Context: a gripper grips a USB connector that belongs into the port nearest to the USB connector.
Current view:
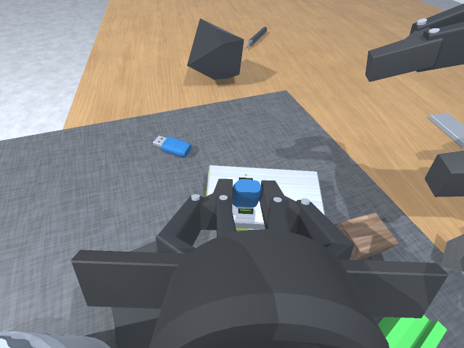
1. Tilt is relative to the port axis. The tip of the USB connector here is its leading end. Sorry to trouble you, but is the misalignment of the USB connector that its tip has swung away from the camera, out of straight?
Yes
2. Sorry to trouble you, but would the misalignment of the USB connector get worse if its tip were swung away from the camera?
Yes
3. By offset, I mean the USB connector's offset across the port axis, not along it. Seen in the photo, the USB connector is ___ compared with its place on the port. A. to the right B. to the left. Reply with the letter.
B
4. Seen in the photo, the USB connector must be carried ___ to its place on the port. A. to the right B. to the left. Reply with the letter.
A
